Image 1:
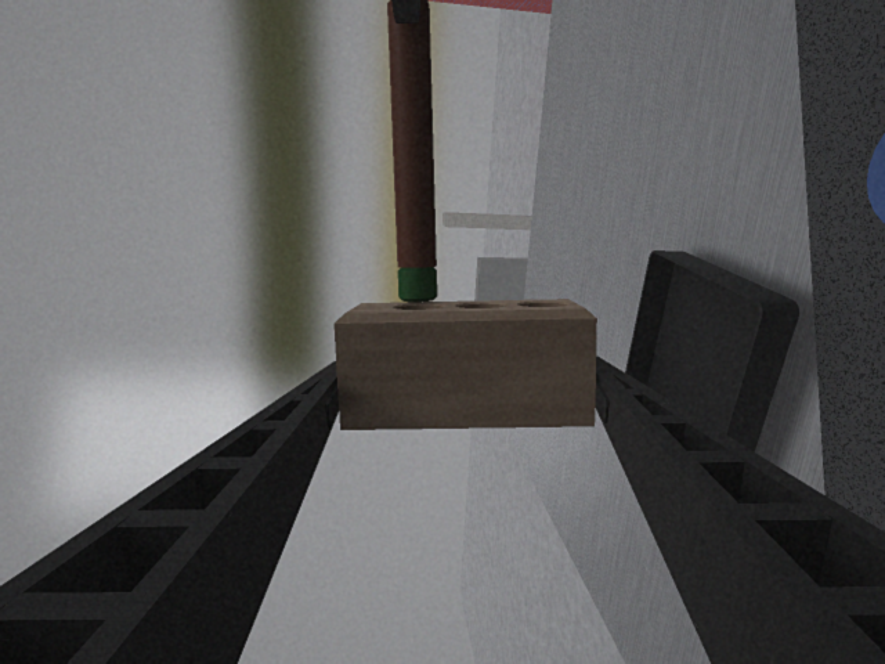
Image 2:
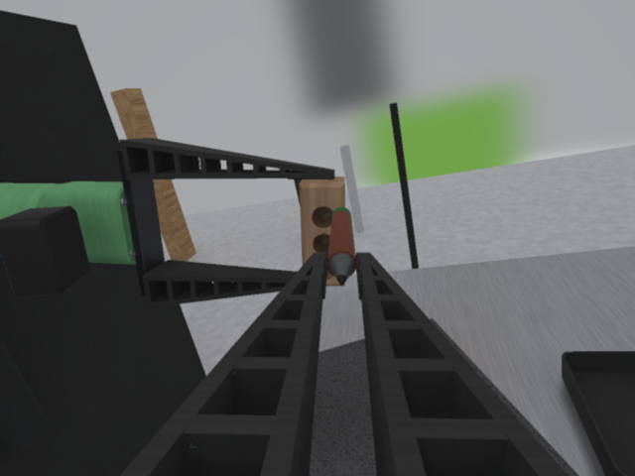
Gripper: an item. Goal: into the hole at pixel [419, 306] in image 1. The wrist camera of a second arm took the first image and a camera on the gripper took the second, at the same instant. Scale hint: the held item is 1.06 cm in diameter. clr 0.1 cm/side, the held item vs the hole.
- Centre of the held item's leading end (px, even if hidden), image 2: (341, 216)
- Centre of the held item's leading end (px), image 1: (418, 300)
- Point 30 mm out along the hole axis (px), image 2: (320, 233)
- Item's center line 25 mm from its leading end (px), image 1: (415, 206)
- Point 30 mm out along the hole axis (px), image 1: (415, 184)
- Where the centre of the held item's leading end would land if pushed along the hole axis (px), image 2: (341, 215)
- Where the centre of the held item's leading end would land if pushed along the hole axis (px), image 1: (418, 301)
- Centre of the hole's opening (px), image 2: (323, 217)
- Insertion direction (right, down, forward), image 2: [0.04, -0.28, 0.96]

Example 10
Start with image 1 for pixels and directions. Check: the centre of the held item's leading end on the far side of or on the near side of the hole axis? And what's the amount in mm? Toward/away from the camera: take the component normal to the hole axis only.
Far side, 10.2 mm
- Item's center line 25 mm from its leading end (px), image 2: (341, 228)
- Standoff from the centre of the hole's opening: 0.5 mm

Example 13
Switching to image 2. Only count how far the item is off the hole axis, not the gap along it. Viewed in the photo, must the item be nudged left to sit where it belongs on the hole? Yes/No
Yes

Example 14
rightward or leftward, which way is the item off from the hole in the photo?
rightward
